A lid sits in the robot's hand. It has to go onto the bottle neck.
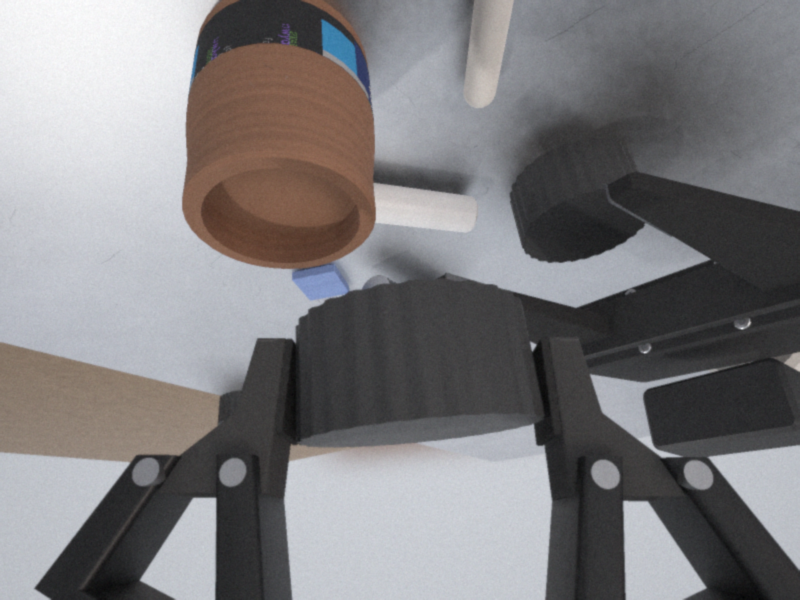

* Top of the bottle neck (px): (283, 222)
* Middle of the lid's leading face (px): (409, 325)
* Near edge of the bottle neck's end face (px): (268, 157)
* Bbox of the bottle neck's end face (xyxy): [186, 157, 372, 268]
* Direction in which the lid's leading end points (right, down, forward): [-0.09, -0.93, 0.36]
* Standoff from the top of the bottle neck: 27.2 mm
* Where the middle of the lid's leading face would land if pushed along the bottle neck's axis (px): (397, 224)
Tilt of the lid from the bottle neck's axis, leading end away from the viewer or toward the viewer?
Toward
